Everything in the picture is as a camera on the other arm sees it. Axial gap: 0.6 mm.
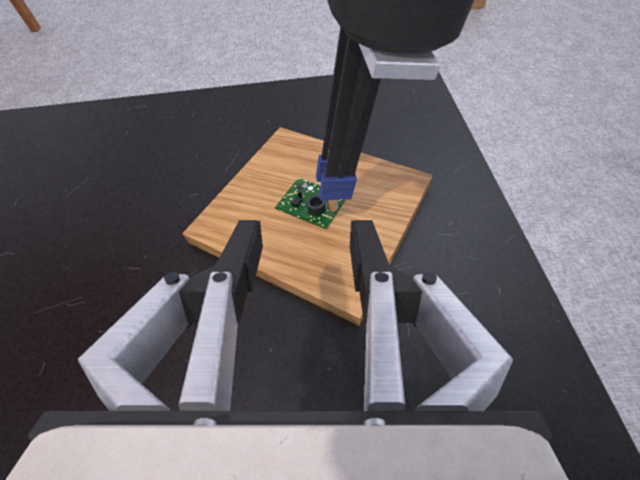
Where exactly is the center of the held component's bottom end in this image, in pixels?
(331, 207)
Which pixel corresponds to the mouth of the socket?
(315, 201)
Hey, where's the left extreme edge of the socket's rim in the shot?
(309, 202)
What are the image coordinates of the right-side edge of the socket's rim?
(322, 200)
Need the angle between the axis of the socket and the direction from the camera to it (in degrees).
41
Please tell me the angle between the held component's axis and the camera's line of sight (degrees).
43
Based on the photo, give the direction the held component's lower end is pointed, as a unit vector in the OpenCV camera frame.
[-0.04, 0.60, 0.80]
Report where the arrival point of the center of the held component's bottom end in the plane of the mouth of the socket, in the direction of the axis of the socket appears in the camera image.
(331, 207)
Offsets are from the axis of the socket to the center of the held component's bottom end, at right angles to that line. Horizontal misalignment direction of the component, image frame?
right
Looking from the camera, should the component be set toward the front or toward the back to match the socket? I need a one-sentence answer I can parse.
It should be set toward the back.
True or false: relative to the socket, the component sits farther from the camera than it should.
False
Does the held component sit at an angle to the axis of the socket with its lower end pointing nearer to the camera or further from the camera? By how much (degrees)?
Can't tell exactly from this view: somewhere between 25 degrees nearer and 6 degrees further. A closer look or another angle would help.
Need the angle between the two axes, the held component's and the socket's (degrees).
6
